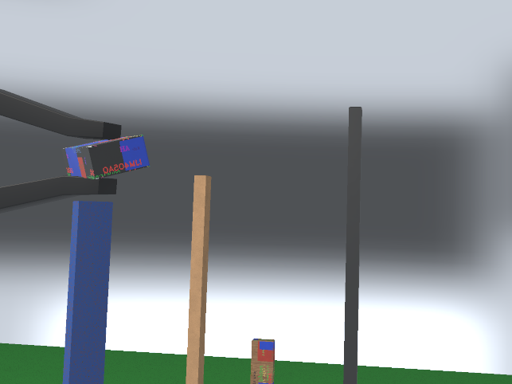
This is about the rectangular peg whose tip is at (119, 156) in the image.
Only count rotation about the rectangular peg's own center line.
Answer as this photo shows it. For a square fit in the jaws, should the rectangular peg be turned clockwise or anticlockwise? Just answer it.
clockwise
